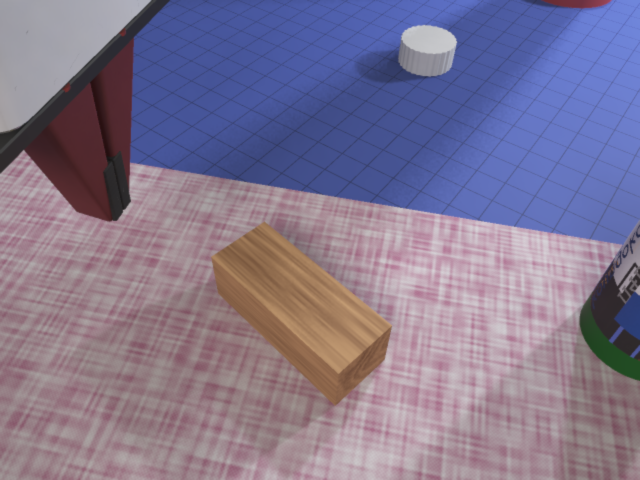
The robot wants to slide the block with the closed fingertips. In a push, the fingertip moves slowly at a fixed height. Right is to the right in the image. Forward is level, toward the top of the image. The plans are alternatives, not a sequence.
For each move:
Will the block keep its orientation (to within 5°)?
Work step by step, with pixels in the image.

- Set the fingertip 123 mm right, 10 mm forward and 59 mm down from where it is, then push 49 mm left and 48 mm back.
Center of mass: (297, 308)
Path: (380, 275) to (281, 357)
Looking along the push, its line passes 14 mm left of the center of mass.
Pushing on the left turns it clockwise.
Answer: No.

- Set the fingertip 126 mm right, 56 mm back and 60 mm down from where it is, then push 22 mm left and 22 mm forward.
Center of mass: (297, 308)
Path: (396, 396) to (345, 350)
The line of the push goes through the center of mass.
That leaves almost no lever to turn it.
Answer: Yes.

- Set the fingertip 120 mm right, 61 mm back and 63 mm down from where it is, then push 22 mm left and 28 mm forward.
Center of mass: (297, 308)
Path: (384, 409) to (333, 352)
The line of the push goes through the center of mass.
That leaves almost no lever to turn it.
Answer: Yes.
